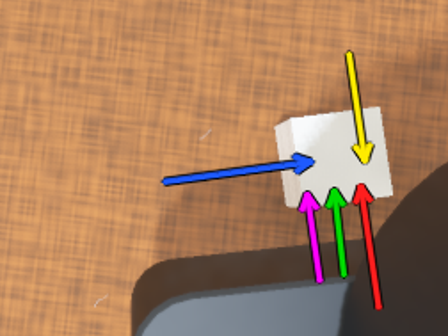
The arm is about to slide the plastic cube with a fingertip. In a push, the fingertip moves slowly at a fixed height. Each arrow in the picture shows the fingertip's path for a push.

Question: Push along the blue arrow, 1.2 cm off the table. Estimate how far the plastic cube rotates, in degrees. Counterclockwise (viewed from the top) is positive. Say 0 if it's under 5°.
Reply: 0
